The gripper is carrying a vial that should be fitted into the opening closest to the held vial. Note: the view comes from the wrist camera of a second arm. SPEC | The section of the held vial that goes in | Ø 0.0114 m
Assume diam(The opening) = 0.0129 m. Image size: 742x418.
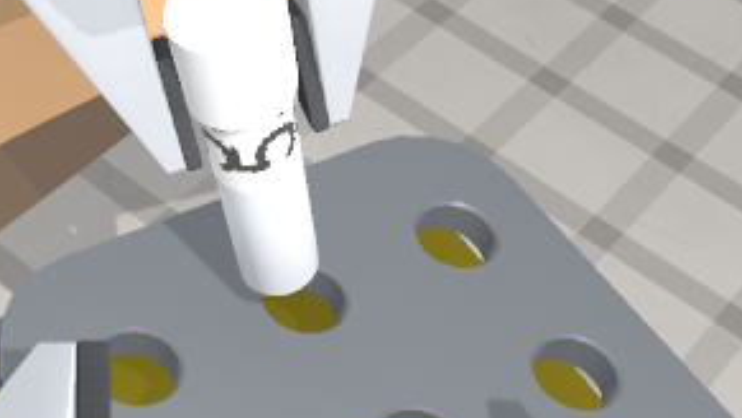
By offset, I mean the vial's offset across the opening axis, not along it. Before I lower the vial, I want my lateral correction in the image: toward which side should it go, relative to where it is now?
The right.

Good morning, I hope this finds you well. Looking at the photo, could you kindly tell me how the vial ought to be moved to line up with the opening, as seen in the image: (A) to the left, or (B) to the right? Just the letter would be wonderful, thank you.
B

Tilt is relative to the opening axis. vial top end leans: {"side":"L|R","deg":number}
{"side":"L","deg":16}

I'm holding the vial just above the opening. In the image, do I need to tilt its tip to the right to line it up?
No

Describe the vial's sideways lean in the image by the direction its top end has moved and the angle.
Left, 16°

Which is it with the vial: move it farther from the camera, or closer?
Move it farther from the camera, 3.0 mm.

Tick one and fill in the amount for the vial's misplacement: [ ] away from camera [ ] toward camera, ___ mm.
Toward camera, 3.0 mm

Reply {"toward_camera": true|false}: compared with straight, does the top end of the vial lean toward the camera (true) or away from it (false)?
{"toward_camera": true}

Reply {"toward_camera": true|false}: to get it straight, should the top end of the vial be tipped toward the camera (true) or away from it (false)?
{"toward_camera": false}

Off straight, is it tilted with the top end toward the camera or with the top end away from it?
Top toward
